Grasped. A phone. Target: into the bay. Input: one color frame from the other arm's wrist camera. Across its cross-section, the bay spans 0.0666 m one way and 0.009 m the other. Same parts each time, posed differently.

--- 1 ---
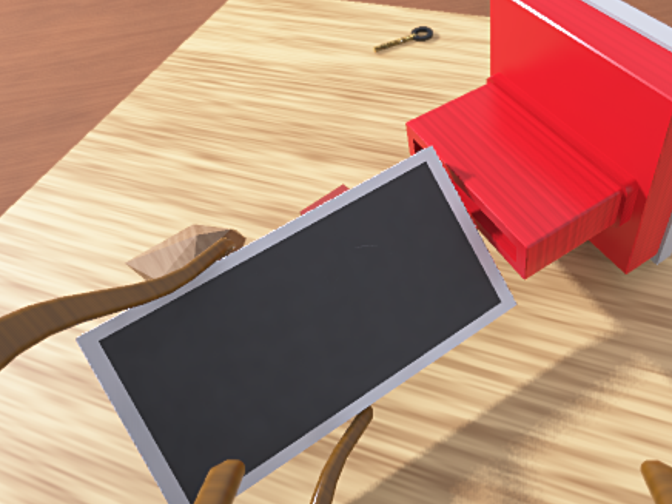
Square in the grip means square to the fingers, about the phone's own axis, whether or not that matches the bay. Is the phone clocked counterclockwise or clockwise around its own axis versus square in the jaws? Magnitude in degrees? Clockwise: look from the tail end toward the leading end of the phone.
0 degrees

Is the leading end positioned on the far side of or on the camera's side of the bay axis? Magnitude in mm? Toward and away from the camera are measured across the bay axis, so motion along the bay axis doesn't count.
2.7 mm to the camera's side

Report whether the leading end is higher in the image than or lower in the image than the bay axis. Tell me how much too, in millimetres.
11.7 mm lower

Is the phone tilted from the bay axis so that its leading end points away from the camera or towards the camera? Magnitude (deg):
1 degree towards

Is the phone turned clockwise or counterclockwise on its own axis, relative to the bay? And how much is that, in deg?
42 degrees clockwise
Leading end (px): (471, 225)
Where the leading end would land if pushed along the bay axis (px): (477, 221)

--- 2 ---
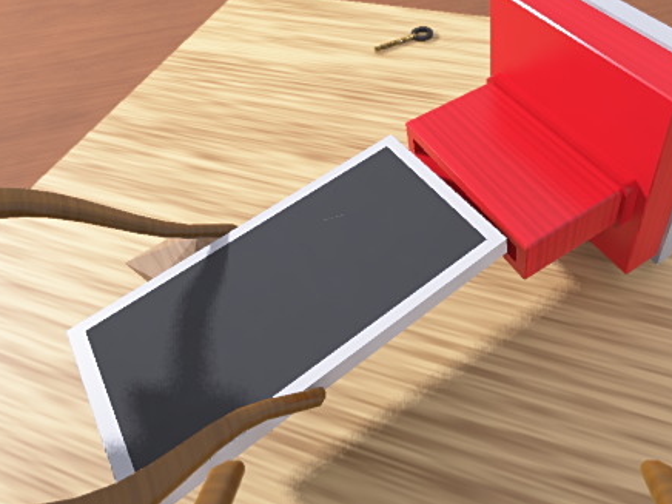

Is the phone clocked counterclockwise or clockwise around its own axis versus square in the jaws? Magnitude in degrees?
0 degrees

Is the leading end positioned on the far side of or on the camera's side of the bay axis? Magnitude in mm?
8.3 mm to the camera's side

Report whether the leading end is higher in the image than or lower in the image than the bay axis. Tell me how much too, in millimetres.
4.9 mm higher

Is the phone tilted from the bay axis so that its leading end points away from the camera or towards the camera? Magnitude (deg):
1 degree away

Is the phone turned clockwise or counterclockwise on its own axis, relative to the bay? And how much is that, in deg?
0 degrees
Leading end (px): (445, 188)
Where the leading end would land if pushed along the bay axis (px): (460, 179)

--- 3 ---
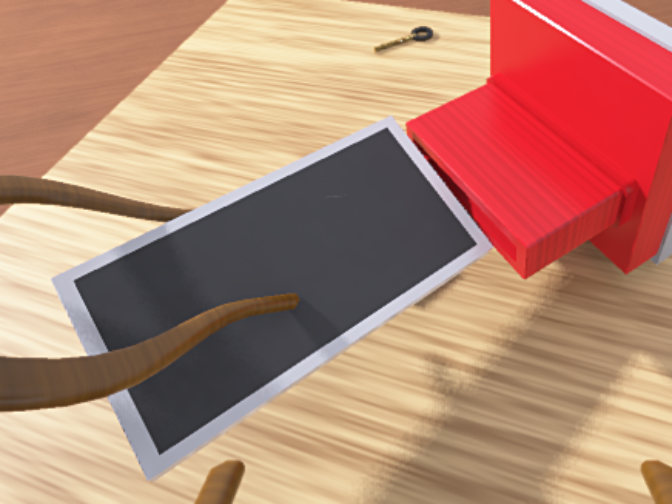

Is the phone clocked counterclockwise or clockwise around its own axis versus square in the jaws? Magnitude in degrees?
21 degrees clockwise

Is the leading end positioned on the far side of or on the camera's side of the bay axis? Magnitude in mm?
6.7 mm to the far side

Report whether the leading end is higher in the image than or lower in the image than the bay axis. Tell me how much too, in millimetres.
8.2 mm higher

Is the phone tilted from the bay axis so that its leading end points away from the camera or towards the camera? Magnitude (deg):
8 degrees away

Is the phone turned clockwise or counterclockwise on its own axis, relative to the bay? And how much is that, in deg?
21 degrees clockwise
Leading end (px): (438, 182)
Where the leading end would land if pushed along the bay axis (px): (444, 179)

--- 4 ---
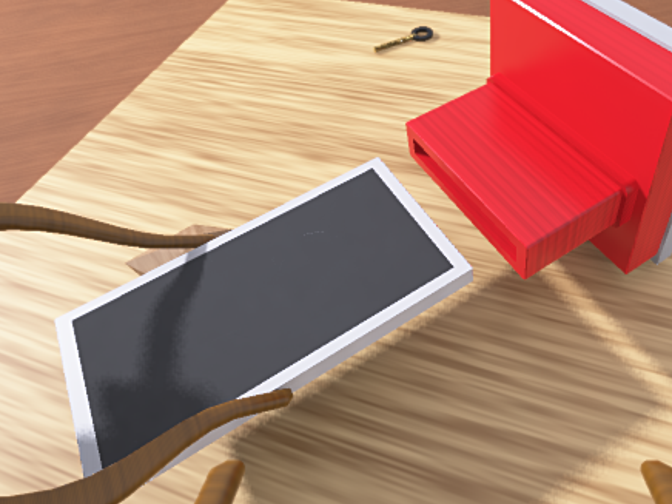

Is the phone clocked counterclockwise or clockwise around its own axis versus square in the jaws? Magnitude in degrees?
0 degrees

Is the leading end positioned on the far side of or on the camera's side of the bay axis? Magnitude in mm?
4.8 mm to the far side

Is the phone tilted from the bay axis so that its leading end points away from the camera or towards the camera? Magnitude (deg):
0 degrees

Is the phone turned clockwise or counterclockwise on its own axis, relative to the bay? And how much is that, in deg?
0 degrees
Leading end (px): (422, 213)
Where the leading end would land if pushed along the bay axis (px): (455, 195)

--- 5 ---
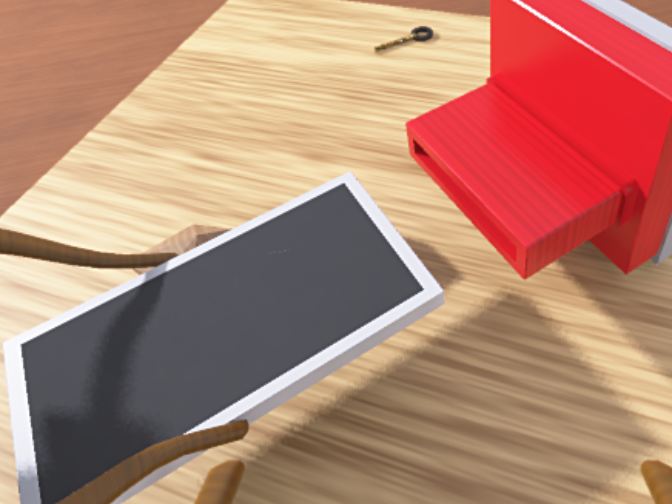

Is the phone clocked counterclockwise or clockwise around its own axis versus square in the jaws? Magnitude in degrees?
0 degrees

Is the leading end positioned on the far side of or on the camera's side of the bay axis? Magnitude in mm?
0.0 mm

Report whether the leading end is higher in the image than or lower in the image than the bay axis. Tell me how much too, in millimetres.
0.0 mm

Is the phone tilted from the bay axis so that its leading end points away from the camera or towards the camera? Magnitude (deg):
0 degrees

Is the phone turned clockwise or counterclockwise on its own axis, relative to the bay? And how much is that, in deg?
0 degrees
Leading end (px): (394, 231)
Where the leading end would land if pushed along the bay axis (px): (460, 195)

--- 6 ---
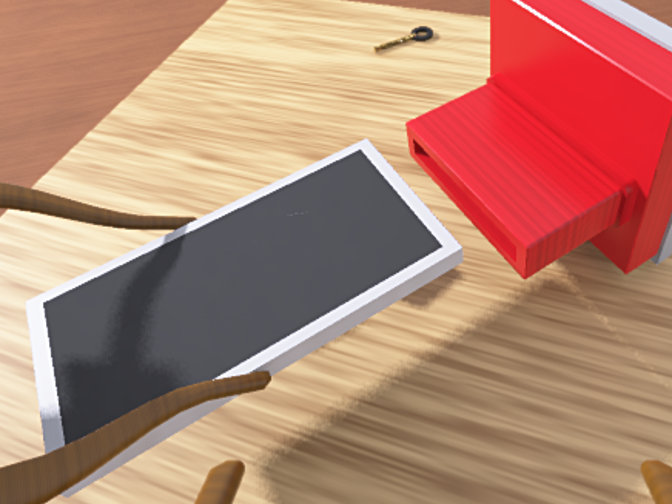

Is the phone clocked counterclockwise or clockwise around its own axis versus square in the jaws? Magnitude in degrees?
0 degrees

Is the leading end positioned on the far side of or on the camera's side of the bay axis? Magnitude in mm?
3.4 mm to the camera's side

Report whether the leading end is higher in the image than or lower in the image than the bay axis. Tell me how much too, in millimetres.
8.7 mm higher

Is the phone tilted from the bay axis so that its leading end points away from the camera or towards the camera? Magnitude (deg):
0 degrees

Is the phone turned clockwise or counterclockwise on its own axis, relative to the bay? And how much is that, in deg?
1 degree counterclockwise
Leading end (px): (411, 194)
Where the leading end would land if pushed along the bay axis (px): (451, 173)

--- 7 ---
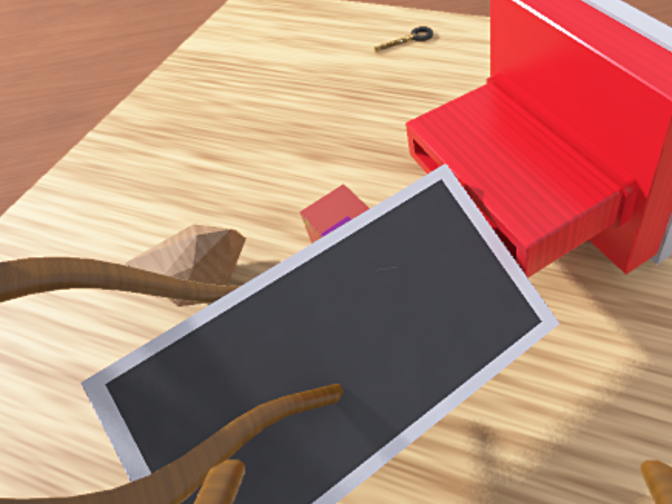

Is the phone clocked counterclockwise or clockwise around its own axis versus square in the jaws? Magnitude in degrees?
27 degrees clockwise

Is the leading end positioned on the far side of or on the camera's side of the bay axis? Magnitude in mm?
14.9 mm to the camera's side

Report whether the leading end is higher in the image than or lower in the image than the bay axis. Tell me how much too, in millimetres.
21.5 mm lower

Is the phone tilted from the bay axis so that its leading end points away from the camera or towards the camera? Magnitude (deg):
2 degrees away

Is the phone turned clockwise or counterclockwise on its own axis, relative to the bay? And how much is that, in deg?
27 degrees clockwise
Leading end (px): (497, 243)
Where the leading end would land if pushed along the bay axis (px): (503, 240)

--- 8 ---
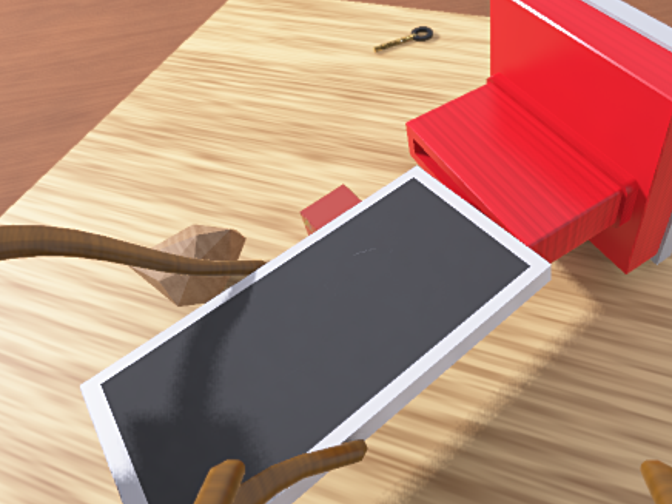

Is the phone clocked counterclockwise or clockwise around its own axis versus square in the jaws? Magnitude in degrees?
0 degrees

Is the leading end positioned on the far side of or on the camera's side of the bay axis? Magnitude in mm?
17.0 mm to the camera's side

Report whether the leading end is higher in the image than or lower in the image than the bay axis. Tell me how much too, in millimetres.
10.0 mm lower

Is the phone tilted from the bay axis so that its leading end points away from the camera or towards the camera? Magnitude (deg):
5 degrees away

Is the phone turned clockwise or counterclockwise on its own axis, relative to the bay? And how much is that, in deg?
5 degrees counterclockwise
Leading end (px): (478, 217)
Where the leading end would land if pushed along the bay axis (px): (488, 211)
